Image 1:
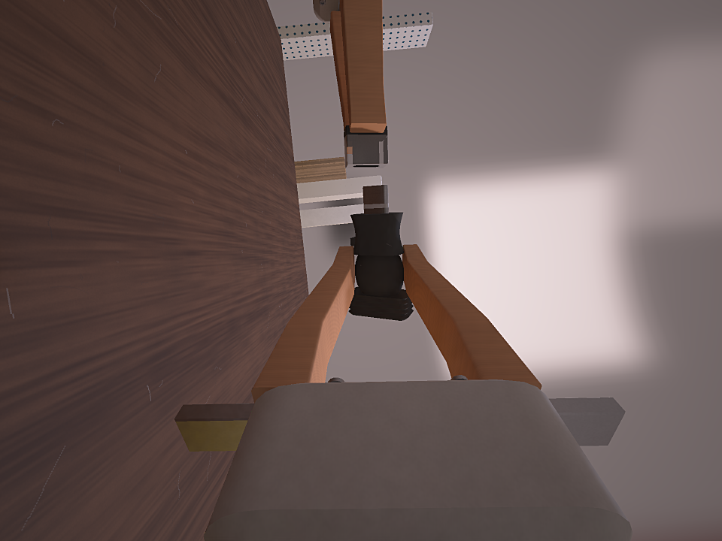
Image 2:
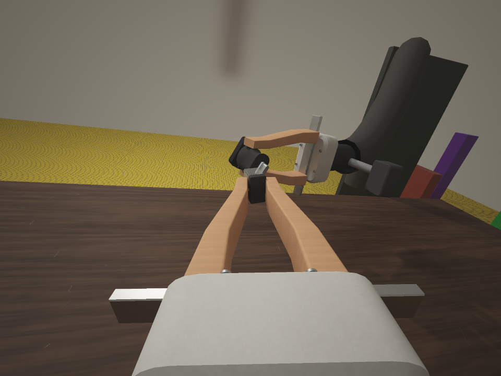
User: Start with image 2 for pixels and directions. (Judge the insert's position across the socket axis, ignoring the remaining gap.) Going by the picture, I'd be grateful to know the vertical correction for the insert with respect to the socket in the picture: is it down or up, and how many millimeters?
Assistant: Down, 1.5 mm
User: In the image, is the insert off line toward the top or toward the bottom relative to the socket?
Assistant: Toward the top
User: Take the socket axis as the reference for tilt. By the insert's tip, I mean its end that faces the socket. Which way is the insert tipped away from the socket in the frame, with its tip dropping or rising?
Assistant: dropping
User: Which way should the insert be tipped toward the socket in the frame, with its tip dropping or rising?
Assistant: rising
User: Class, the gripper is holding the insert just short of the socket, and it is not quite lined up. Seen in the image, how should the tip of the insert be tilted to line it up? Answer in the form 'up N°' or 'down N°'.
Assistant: up 1.9°
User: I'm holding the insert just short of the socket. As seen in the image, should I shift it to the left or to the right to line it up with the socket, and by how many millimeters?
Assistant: To the left, 20.4 mm
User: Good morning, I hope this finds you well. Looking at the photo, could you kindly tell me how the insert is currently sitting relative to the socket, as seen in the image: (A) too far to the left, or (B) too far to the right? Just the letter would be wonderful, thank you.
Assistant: B
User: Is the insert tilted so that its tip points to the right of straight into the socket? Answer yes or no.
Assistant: yes
